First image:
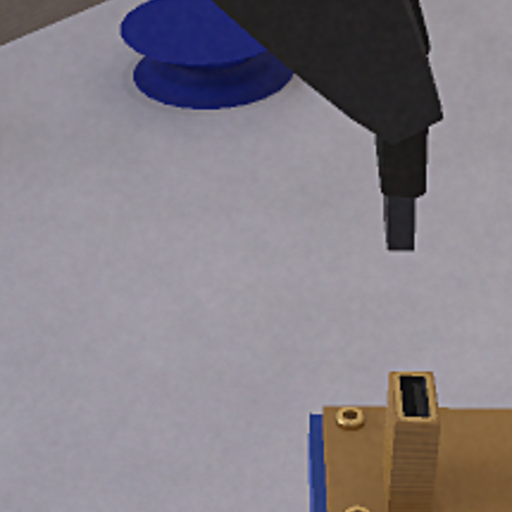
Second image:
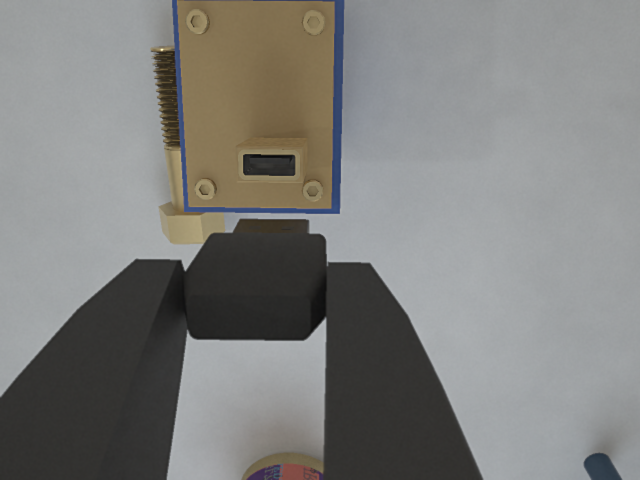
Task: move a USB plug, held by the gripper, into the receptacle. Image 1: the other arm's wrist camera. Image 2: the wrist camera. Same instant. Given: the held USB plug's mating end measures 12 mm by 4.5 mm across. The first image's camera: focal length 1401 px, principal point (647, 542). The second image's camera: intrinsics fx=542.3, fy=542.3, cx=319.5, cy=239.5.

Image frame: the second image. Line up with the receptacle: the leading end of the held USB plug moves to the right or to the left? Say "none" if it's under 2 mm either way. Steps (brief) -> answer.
Tip at (274, 231), receptacle at (269, 165)
Gap along the axis ≈ 40.2 mm
Pushed straight in, it lands at (291, 189)
Its miss has a component of 21.6 px to the right
Scale that way ≈ 4.13 px/mm
Offset = 21.6 / 4.13 = 5.2 mm
Answer: left

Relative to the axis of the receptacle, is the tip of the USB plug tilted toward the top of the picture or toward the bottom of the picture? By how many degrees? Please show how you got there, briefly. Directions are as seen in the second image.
Tip at (274, 231)
30 mm back along its center line: (252, 304)
If it were straight, that would be at (248, 294)
The difference has a component of 9.6 px toward the bottom of the picture
At about 7.87 px/mm, that's 9.6 / 7.87 = 1.2 mm
Its tail end leans asin(1.2 / 30) = 2° that way, so its tip points toward the top of the picture
Answer: 2° up

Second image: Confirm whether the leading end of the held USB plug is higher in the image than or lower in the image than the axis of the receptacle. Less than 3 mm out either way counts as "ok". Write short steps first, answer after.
Tip at (274, 231), receptacle at (269, 165)
Gap along the axis ≈ 40.2 mm
Pushed straight in, it lands at (291, 189)
Its miss has a component of 24.4 px toward the bottom of the picture
Scale that way ≈ 4.11 px/mm
Offset = 24.4 / 4.11 = 5.9 mm
Answer: lower
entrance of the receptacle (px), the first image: (414, 396)
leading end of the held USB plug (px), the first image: (398, 231)
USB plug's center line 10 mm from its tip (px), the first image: (399, 180)
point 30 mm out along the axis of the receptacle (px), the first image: (426, 265)
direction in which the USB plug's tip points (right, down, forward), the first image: [-0.15, 0.69, 0.70]
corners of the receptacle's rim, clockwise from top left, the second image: (242, 154), (295, 154), (295, 176), (243, 175)
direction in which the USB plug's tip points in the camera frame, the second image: [0.01, -0.31, 0.95]
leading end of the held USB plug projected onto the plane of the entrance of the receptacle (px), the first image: (385, 413)

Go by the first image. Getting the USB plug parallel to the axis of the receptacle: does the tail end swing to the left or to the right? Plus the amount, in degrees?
2° right

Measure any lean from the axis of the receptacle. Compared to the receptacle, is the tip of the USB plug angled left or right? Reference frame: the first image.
Right.

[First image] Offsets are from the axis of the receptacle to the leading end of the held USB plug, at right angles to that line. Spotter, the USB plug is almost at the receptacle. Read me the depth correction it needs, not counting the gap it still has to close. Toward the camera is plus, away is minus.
-6.0 mm

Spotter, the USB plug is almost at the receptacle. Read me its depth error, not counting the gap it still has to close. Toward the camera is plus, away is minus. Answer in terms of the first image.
+6.0 mm
